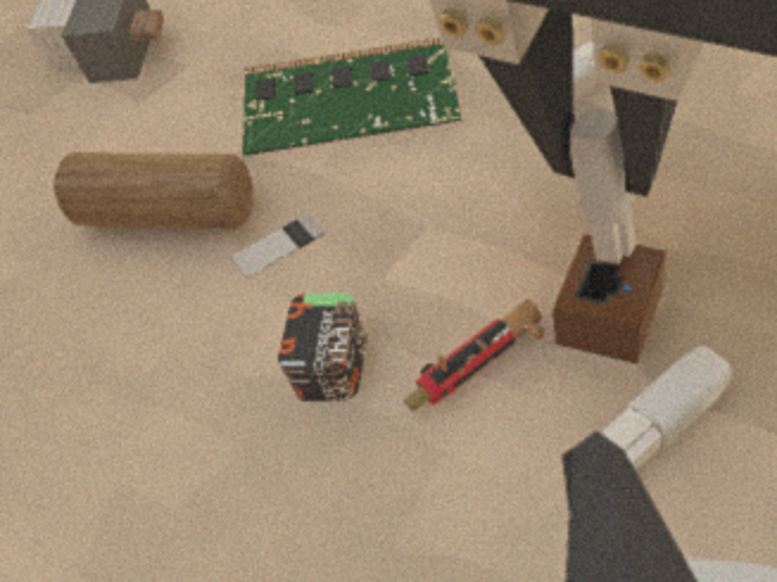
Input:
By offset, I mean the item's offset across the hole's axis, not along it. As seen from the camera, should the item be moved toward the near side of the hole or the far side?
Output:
near
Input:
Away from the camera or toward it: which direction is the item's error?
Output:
Away from the camera.
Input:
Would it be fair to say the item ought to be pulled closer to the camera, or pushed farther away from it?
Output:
pulled
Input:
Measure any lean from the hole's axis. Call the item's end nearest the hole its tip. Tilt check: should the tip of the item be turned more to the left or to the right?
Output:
left
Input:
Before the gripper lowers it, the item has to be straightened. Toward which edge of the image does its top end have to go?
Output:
Right
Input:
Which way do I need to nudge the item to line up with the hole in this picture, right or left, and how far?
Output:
Left, 4.7 mm
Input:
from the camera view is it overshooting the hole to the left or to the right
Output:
to the right
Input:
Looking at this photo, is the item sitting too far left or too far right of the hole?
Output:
It's sitting too far right.
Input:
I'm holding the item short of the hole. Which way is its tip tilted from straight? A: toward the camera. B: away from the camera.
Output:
A
